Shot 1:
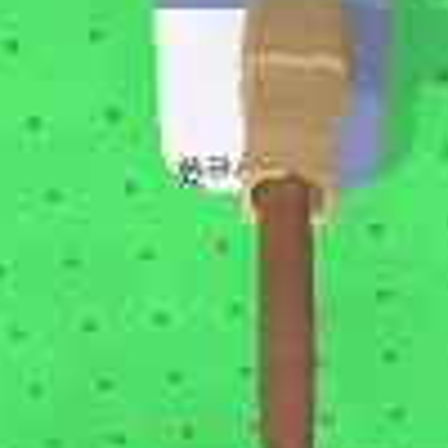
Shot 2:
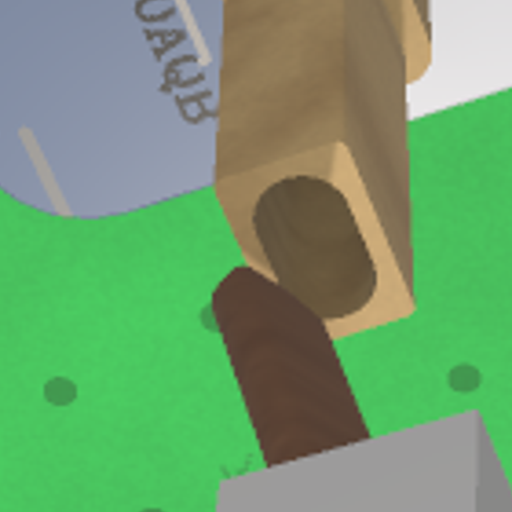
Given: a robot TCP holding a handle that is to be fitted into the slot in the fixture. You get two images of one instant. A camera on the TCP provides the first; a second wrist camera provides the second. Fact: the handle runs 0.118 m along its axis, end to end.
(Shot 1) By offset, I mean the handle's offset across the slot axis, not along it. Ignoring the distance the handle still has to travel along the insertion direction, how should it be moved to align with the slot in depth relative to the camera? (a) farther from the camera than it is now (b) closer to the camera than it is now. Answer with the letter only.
a

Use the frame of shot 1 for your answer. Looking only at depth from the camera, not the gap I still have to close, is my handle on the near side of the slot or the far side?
It's on the near side.

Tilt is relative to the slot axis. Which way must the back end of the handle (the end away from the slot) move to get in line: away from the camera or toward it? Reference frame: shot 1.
Toward it

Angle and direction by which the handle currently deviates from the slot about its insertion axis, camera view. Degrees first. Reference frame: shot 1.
32° counterclockwise

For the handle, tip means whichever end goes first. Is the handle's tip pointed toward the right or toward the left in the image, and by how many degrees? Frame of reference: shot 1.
Toward the left, 2°

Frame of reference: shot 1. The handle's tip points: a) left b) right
a
